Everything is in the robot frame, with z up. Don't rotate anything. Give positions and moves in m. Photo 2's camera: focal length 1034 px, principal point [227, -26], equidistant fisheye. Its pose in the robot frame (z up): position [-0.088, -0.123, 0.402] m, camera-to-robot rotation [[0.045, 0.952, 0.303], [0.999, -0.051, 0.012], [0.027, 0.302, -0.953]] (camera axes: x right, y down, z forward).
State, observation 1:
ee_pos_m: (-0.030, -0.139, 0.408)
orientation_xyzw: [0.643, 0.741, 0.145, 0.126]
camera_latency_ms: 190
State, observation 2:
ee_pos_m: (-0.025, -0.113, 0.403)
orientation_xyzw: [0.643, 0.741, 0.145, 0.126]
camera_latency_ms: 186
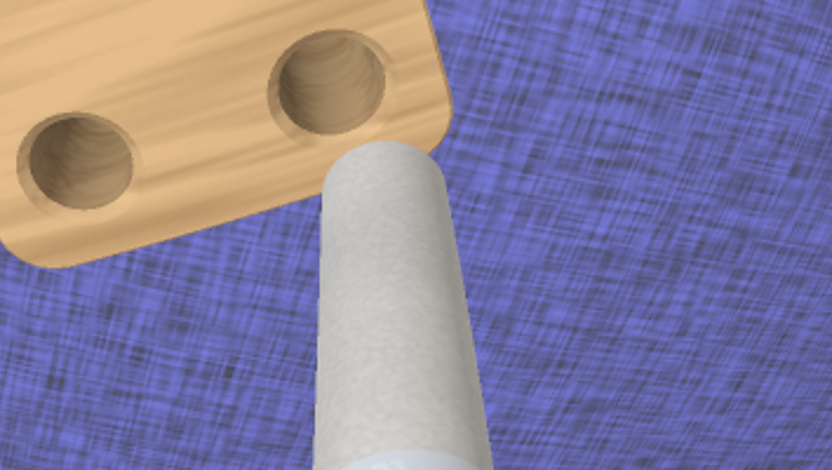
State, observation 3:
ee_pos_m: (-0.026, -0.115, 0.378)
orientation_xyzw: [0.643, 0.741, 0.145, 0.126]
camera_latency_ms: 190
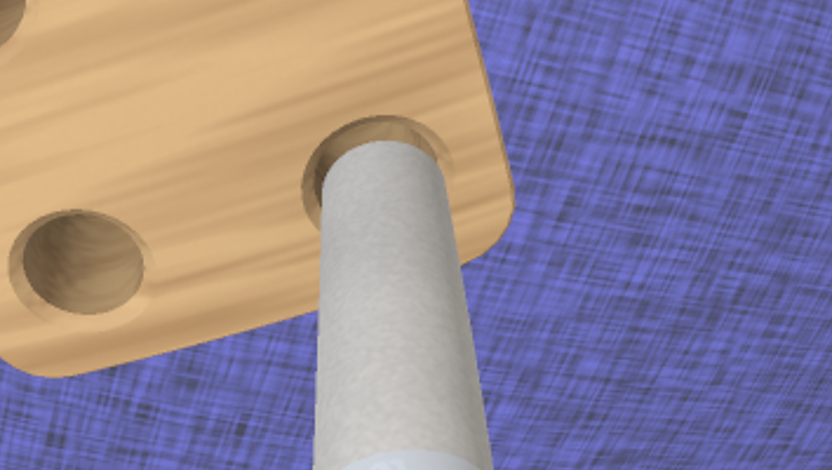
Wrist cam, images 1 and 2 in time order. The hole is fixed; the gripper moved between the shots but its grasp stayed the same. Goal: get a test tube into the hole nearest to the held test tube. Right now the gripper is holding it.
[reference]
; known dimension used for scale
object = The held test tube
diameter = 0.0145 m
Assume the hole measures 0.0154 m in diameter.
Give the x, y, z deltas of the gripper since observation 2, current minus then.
(-0.001, -0.002, -0.025)
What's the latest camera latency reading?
190 ms
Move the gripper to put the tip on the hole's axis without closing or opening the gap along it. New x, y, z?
(-0.025, -0.115, 0.378)
